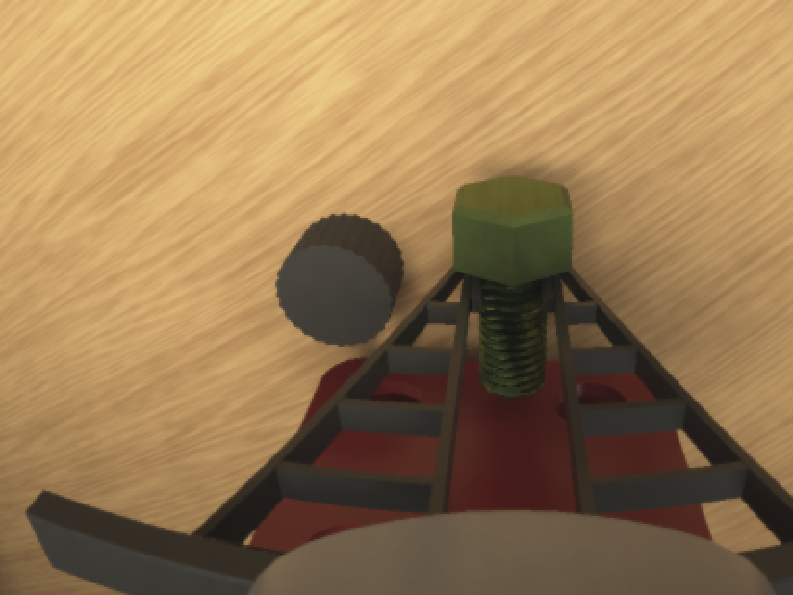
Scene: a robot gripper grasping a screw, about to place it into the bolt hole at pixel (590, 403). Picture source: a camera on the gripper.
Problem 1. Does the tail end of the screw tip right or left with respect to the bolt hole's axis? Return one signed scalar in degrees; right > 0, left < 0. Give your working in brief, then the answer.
Leading end at (512, 380)
50 mm back along its center line: (512, 195)
If it were straight, that would be at (512, 195)
The difference has a component of 0.0 px right
At about 4.64 px/mm, that's 0.0 / 4.64 = 0.0 mm
Its tail end leans asin(0.0 / 50) = 0° that way
So: 0
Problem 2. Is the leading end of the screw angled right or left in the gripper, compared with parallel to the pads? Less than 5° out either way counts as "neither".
neither
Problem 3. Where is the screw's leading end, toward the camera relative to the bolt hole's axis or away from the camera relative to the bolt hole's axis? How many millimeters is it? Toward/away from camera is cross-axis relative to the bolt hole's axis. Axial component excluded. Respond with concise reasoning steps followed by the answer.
Leading end at (512, 380), bolt hole at (590, 403)
Gap along the axis ≈ 5.1 mm
Pushed straight in, it lands at (512, 395)
Its miss has a component of 6.8 px away from the camera
Scale that way ≈ 2.4 px/mm
Offset = 6.8 / 2.4 = 2.8 mm
So: Away, 2.8 mm
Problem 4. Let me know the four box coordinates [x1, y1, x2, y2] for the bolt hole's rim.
[553, 383, 627, 426]
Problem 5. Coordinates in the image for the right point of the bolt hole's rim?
(626, 403)
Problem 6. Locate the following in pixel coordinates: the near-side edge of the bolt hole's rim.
(591, 426)
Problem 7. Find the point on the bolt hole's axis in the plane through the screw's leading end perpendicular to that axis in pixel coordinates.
(591, 387)
